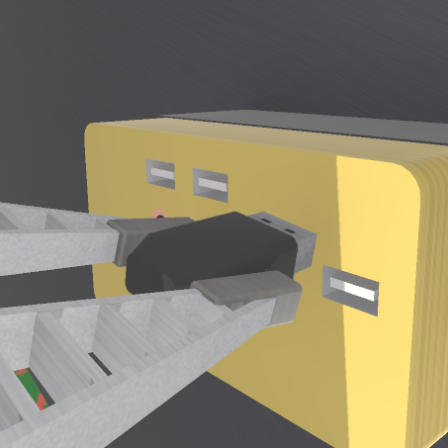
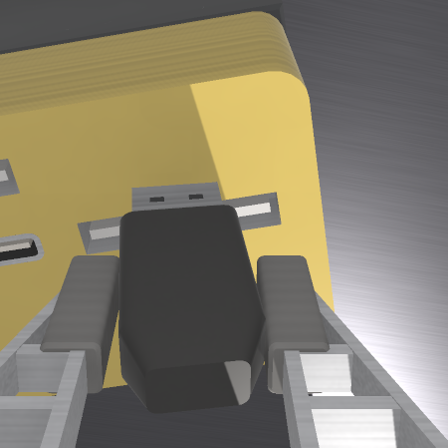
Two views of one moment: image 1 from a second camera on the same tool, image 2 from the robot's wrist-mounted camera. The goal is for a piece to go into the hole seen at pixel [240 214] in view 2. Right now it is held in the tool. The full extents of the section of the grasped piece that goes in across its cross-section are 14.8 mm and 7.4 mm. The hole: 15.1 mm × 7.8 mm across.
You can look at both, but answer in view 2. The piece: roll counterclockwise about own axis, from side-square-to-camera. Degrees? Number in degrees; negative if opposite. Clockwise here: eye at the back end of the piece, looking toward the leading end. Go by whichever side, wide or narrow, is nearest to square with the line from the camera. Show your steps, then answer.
Across its leading end, its midline runs from (132, 205) to (217, 199)
Square to the camera, that would run from (132, 208) to (217, 196)
So it's rolled about 5° clockwise
Answer: -5
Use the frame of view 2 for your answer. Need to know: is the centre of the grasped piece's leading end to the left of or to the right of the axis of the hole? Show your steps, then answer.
Leading end at (175, 202), hole at (240, 214)
Gap along the axis ≈ 8.7 mm
Pushed straight in, it lands at (176, 174)
Its miss has a component of 62.2 px left
Scale that way ≈ 5.26 px/mm
Offset = 62.2 / 5.26 = 11.8 mm
Answer: left
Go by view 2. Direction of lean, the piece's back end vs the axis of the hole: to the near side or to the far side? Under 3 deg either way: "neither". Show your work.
Leading end at (175, 202)
30 mm back along its center line: (191, 334)
If it were straight, that would be at (171, 339)
The difference has a component of 3.4 px to the near side
At about 5.68 px/mm, that's 3.4 / 5.68 = 0.6 mm
Its back end leans asin(0.6 / 30) = 1° that way, so its leading end points to the far side
Answer: neither
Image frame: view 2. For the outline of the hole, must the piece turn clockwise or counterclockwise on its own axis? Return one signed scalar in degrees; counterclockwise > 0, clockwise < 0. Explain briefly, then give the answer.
Across its leading end, its midline runs from (132, 205) to (217, 199)
Matched to the hole, that would run from (133, 211) to (216, 193)
So it's rolled about 10° clockwise
Answer: 10
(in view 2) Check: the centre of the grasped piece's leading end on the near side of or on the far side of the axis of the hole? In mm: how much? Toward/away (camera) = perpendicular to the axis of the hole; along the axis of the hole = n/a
9.9 mm to the near side
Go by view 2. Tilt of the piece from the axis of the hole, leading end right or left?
left
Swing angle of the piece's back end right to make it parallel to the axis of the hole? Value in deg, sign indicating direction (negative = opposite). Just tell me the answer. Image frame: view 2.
-5
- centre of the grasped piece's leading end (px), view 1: (287, 237)
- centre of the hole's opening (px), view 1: (349, 289)
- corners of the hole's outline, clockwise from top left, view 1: (322, 264), (379, 282), (377, 316), (321, 296)
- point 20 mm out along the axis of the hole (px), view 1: (286, 316)
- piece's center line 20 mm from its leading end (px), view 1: (223, 259)
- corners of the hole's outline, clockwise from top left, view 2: (198, 204), (276, 191), (281, 224), (205, 236)
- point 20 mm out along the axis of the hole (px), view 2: (249, 289)
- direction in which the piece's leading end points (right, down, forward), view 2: [-0.12, -0.37, 0.92]
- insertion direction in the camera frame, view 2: [-0.03, -0.40, 0.92]
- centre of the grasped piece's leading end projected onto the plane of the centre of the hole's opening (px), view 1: (313, 230)
